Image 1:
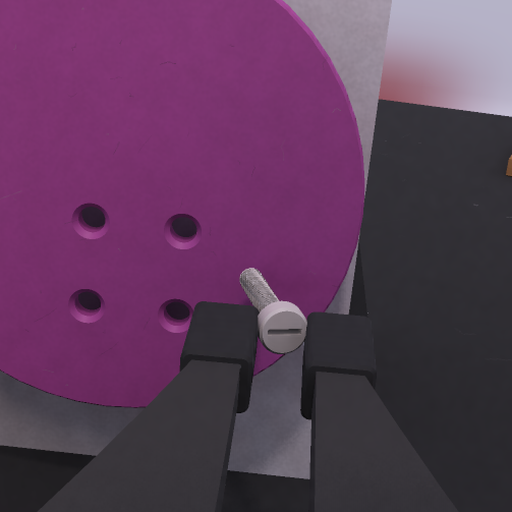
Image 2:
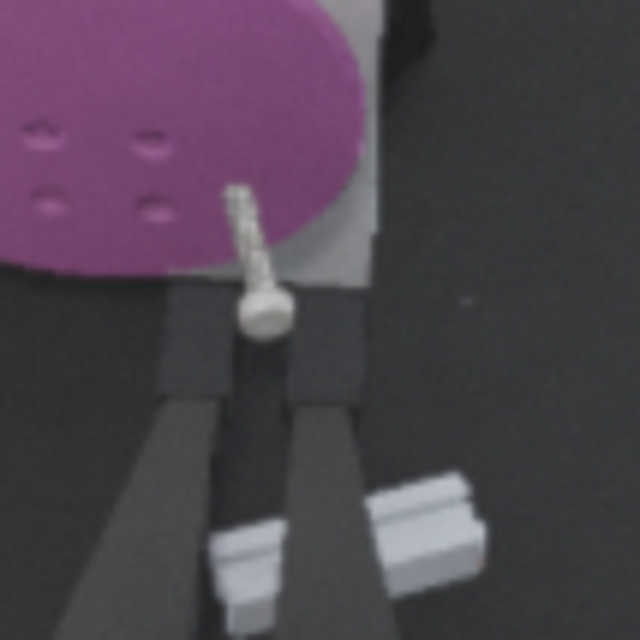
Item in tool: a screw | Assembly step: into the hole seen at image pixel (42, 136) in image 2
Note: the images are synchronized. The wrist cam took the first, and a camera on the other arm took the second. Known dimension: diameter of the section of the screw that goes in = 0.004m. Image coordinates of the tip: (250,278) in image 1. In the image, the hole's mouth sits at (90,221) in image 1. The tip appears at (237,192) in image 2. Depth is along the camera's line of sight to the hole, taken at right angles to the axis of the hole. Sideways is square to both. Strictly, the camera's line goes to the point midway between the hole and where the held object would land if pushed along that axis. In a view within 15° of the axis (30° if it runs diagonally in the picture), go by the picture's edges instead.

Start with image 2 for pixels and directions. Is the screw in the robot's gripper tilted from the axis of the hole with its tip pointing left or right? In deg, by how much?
Left, 16°
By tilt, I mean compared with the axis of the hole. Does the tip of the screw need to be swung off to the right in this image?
Yes.
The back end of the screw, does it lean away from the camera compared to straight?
No
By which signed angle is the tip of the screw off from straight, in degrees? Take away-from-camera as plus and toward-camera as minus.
+5°
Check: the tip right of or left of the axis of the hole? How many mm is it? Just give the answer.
Right, 28.6 mm
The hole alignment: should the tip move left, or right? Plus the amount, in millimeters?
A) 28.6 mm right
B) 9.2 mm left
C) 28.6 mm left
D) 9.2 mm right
C
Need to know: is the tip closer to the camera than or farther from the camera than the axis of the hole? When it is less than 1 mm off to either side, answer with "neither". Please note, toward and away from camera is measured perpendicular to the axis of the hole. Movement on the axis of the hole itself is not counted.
Farther
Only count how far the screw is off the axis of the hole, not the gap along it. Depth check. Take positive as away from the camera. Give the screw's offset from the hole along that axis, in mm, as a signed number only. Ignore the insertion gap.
+1.6
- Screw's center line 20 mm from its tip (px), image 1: (279,324)
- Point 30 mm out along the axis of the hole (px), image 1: (47,287)
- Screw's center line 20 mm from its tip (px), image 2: (264,305)
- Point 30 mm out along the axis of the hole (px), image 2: (9,313)
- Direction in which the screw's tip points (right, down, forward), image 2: [-0.19, -0.72, 0.67]
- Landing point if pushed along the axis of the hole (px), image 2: (239,174)
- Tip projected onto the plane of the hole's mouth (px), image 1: (251,271)
